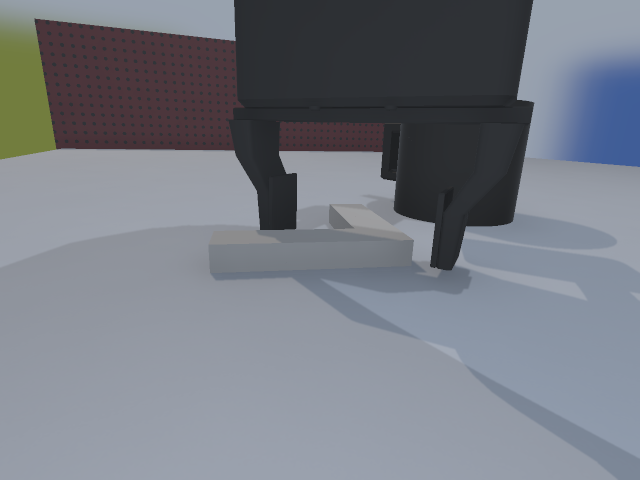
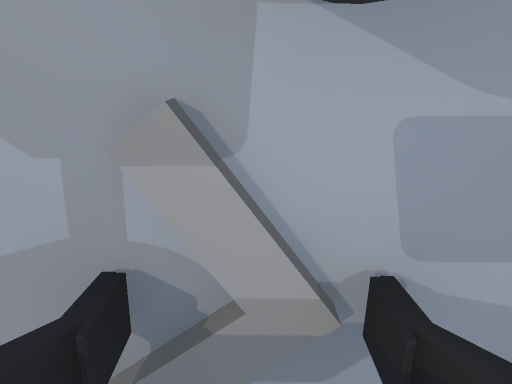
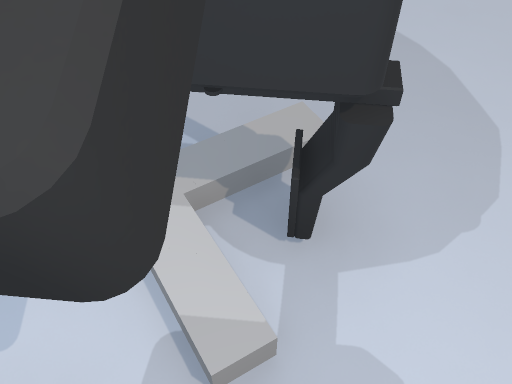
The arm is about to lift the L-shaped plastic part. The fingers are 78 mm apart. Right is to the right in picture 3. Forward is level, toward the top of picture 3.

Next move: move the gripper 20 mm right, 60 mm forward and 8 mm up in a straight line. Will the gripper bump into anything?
Yes
